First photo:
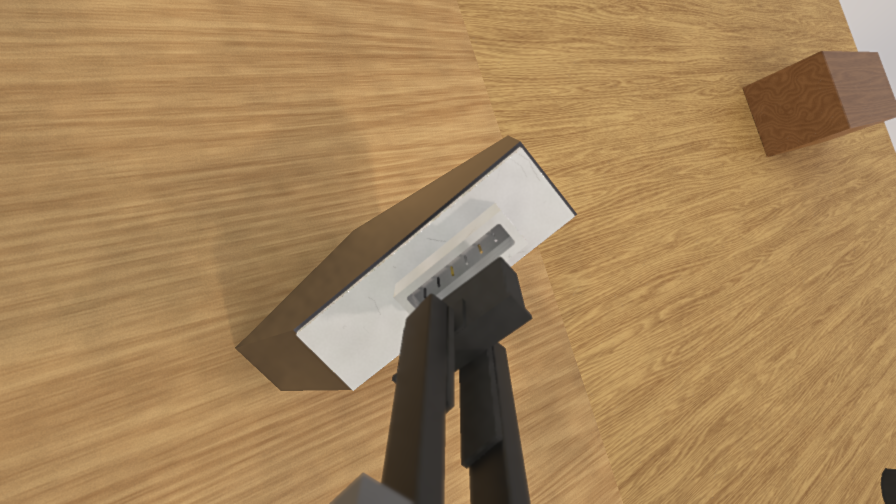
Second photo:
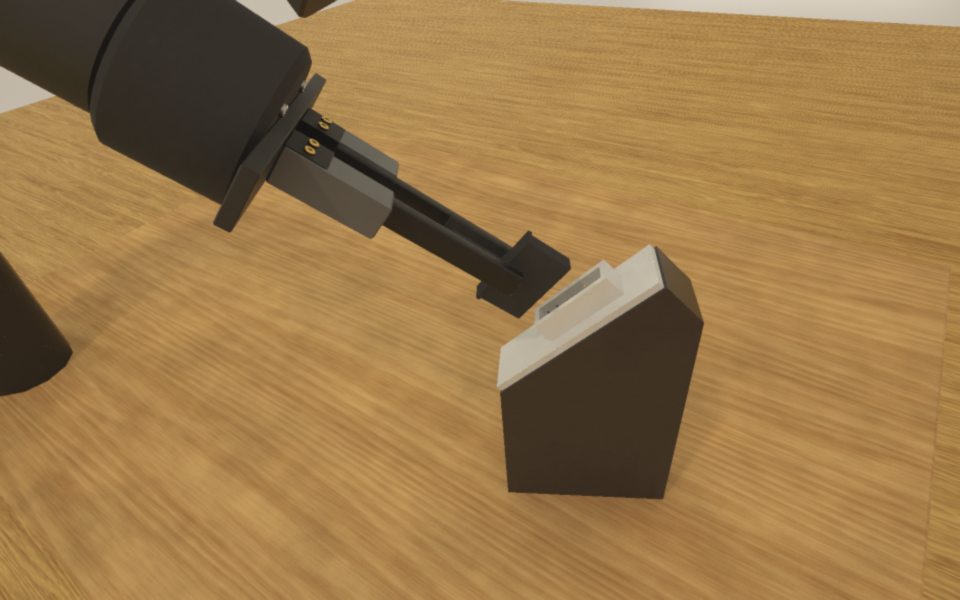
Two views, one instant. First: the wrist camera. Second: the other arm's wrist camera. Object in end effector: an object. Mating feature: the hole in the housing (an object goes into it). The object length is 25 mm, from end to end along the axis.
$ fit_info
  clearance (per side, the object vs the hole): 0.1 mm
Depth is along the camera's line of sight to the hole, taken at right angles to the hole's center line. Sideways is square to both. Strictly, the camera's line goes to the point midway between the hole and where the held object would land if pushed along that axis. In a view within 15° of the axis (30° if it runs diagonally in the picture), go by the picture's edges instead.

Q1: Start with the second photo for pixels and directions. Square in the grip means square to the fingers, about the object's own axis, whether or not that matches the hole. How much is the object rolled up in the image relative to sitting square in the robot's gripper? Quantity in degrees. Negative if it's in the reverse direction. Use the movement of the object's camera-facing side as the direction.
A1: -9

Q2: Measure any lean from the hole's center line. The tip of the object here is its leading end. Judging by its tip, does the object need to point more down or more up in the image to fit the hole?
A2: down

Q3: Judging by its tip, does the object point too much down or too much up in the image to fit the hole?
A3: up
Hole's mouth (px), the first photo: (460, 270)
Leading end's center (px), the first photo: (458, 302)
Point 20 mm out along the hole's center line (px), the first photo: (464, 293)
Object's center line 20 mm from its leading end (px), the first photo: (459, 339)
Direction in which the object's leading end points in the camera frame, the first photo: [0.01, -0.41, 0.91]
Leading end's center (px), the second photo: (543, 289)
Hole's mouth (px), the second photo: (568, 294)
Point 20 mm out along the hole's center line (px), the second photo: (539, 269)
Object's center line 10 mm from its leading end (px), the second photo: (527, 280)
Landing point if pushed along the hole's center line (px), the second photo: (561, 304)
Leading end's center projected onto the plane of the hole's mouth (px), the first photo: (456, 288)
